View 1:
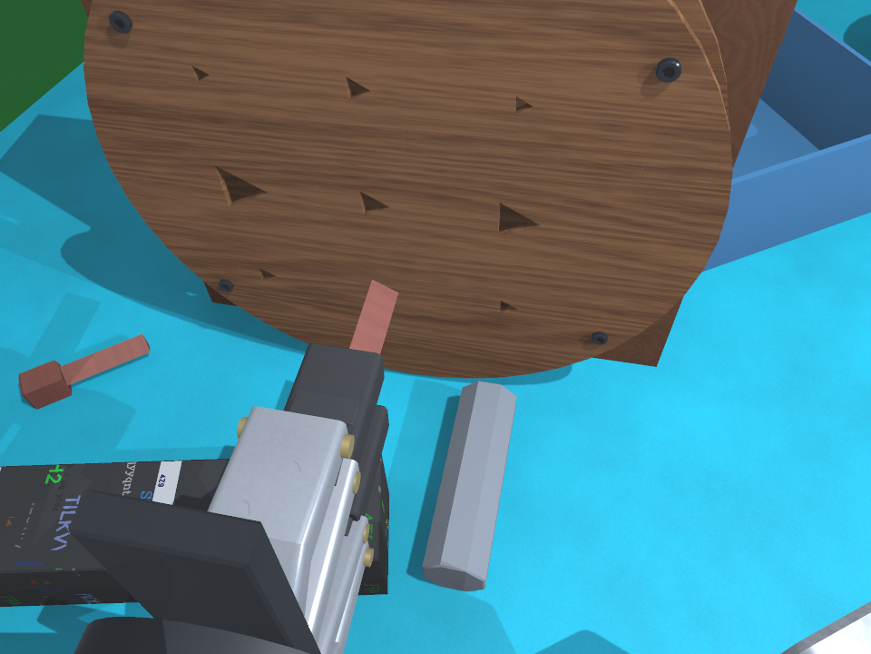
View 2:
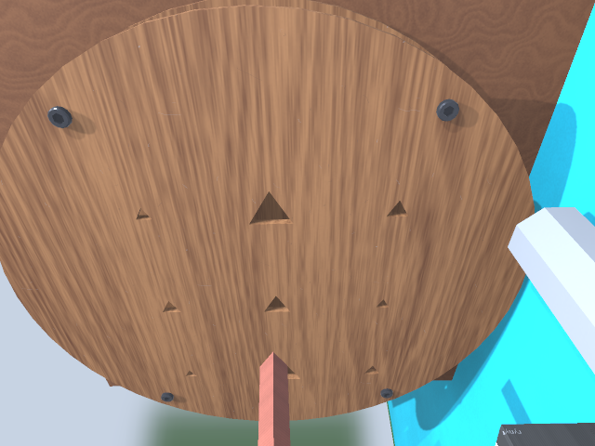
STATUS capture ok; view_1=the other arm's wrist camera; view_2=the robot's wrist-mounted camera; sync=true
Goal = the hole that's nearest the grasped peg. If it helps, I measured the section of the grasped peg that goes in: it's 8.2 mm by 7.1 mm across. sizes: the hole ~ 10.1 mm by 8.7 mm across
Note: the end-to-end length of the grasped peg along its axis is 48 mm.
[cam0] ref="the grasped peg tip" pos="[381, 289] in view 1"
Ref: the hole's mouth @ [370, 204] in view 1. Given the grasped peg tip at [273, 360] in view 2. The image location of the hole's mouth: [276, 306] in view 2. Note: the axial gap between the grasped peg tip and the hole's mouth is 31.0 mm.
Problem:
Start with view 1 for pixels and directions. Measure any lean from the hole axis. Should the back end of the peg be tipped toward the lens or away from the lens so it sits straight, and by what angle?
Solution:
Toward the lens, 3°

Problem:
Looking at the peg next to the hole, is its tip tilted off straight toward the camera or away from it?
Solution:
Its tip is tilted off toward the camera.

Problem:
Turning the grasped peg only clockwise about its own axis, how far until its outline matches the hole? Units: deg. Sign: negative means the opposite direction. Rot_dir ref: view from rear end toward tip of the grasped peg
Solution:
-1

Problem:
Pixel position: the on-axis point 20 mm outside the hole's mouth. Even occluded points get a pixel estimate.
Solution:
[353, 253]

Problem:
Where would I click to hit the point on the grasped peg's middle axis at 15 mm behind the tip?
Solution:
[367, 334]

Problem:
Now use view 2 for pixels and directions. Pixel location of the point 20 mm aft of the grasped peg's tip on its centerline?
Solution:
[273, 429]

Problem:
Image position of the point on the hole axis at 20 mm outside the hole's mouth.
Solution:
[274, 352]

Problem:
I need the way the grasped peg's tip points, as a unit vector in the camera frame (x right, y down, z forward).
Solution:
[-0.05, -0.59, 0.80]

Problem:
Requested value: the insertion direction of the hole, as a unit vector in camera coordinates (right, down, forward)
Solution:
[-0.01, -0.59, 0.81]

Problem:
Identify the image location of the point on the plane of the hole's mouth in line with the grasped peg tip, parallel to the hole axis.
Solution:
[276, 285]

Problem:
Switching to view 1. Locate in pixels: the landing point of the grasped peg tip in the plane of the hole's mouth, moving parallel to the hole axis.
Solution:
[407, 210]
